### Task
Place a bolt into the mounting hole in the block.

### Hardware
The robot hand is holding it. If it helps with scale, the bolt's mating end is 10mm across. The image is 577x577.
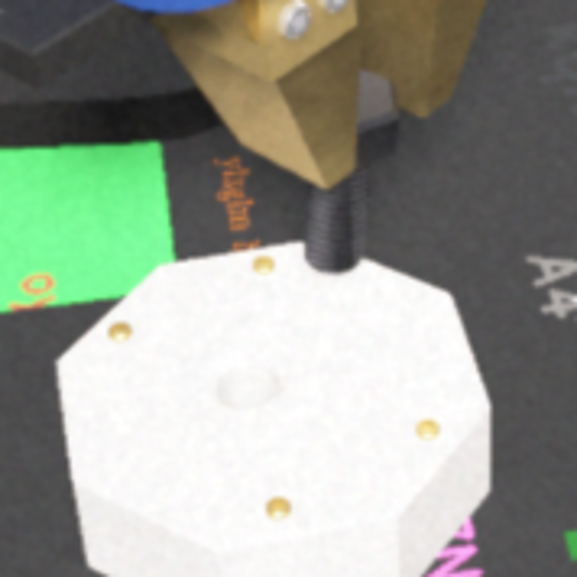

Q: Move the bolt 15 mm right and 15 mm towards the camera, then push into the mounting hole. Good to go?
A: Not yet. That move goes the wrong way. Tilt the bolt's tail end 6 degrees left, pivoting on its bottom. Move the bolt 15 mm left and 15 mm towards the camera. Then guide it straight in.
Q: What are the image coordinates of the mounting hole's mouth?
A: (247, 379)
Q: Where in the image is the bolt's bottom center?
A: (332, 256)
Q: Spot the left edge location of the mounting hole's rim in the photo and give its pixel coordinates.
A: (214, 382)
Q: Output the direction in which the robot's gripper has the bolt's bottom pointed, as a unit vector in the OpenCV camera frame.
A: [-0.12, 0.77, 0.62]
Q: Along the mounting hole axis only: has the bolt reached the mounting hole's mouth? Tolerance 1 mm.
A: no
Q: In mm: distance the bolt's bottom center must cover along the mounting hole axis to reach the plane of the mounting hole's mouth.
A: 11 mm
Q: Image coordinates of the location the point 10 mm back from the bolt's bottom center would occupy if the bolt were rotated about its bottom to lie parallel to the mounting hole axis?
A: (329, 209)
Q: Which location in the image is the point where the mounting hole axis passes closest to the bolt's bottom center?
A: (241, 327)
